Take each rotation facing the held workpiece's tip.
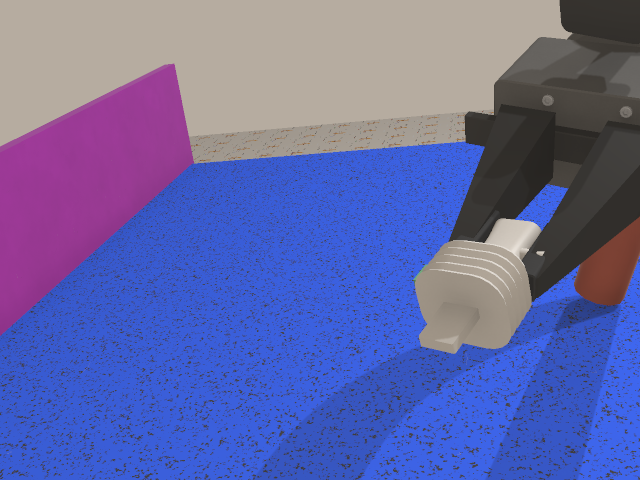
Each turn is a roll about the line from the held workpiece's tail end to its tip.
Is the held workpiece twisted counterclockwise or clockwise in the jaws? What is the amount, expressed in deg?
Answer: 8.4° counterclockwise
